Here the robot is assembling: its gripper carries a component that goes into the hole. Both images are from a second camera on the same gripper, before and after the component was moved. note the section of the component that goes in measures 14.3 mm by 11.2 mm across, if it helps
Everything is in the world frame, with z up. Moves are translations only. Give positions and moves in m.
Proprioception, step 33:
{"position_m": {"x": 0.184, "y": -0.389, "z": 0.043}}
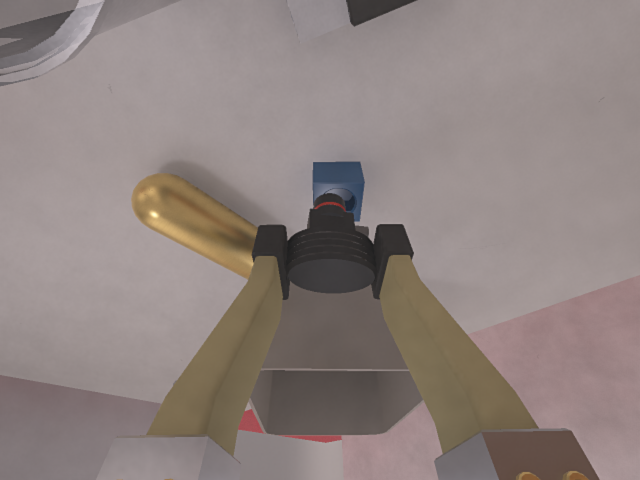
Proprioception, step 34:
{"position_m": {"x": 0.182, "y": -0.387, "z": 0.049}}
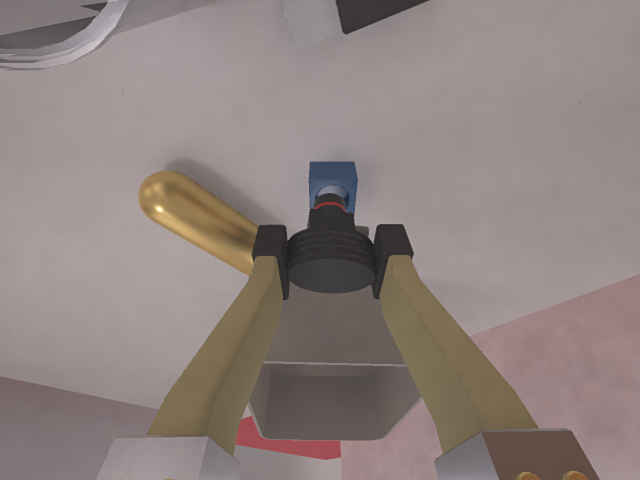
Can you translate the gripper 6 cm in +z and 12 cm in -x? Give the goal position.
{"x": 0.062, "y": -0.387, "z": 0.109}
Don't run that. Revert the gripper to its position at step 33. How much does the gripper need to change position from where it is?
{"x": 0.002, "y": -0.002, "z": -0.006}
